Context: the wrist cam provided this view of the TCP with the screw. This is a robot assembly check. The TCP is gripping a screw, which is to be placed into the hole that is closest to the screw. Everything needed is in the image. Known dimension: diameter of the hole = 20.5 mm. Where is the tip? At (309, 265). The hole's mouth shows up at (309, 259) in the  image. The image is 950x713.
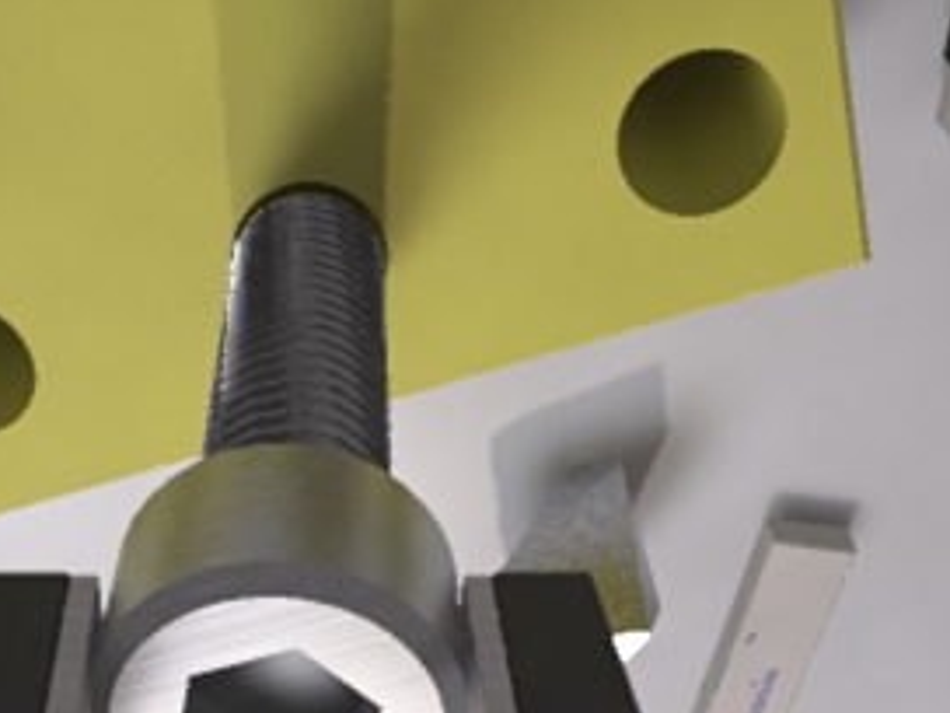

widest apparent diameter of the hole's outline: 158 px
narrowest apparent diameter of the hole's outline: 149 px
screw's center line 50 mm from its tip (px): (295, 466)
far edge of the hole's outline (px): (304, 331)
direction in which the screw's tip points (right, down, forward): [0.03, -0.62, 0.78]
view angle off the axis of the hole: 23°
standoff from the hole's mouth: 1.9 mm
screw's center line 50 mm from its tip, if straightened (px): (295, 466)
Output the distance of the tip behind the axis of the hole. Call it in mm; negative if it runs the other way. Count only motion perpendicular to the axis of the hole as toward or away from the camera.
0.0
